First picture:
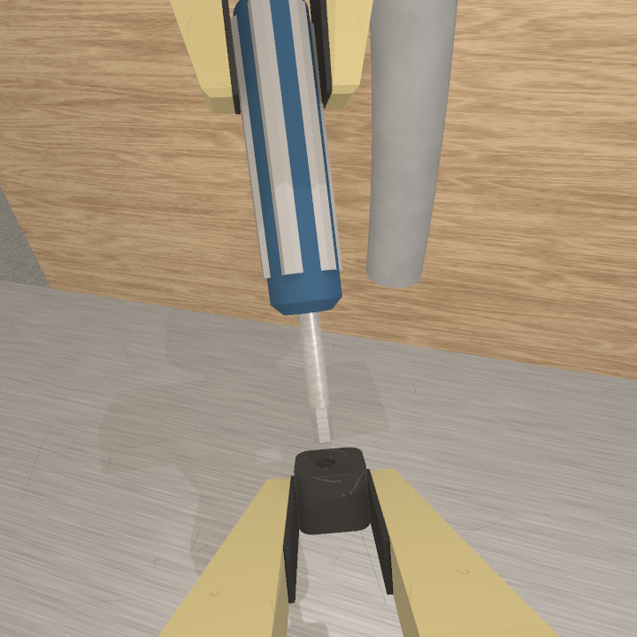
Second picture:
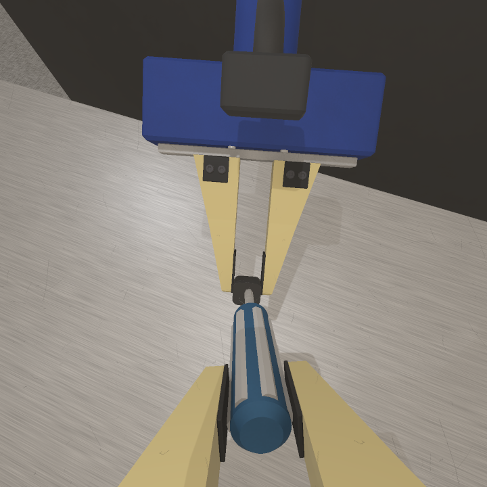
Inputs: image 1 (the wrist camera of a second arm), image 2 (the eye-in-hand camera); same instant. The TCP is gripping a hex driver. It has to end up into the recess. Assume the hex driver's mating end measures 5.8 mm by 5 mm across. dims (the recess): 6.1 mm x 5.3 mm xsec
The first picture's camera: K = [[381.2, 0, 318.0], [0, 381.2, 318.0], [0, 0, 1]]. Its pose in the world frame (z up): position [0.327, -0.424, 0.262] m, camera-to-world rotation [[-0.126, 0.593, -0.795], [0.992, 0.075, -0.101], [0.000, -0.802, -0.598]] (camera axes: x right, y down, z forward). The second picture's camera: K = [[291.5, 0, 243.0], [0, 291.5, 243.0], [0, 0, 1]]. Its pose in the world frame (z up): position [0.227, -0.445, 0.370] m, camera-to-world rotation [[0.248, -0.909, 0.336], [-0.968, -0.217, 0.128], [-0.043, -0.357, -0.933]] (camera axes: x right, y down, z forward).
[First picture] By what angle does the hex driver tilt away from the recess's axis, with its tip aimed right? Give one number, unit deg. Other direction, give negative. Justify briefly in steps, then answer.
Tip at (323, 440)
50 mm back along its center line: (301, 257)
If it were straight, that would be at (307, 256)
The difference has a component of 6.9 px left
At about 3.79 px/mm, that's 6.9 / 3.79 = 1.8 mm
Its rear end leans asin(1.8 / 50) = 2° that way, so its tip points right
Answer: 2
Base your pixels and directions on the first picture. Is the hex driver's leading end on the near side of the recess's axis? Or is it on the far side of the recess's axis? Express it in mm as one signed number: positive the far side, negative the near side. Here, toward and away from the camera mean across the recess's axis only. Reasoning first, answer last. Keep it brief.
The first picture: tip at (323, 440), recess at (325, 462)
The second picture: tip at (248, 292), recess at (248, 293)
Let g be the gap along the axis, d the offset away from the first picture's camera, and s the offset to the right in the first picture
s ≈ 0.0 mm
In the first picture it looks 5.8 mm out along the axis: 0.9 g + 0.43 d = 5.8
In the second picture it looks -0.6 mm out along the axis: 0.36 g + 0.93 d - 0.05 s = -0.6
Solving: g = 8.3 mm, d = -3.9 mm
Answer: -3.9
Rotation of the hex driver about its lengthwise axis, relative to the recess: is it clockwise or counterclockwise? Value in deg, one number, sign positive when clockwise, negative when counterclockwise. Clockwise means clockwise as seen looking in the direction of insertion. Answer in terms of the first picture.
-8
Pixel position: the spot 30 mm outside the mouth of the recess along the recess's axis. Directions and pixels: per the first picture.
(316, 359)
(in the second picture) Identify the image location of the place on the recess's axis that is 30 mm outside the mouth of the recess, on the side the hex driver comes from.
(248, 311)
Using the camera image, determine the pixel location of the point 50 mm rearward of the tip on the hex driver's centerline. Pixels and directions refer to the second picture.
(251, 329)
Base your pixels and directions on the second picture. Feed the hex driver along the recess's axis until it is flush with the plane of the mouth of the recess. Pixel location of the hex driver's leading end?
(248, 288)
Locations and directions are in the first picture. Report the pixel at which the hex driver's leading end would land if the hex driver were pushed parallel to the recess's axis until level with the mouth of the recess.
(326, 469)
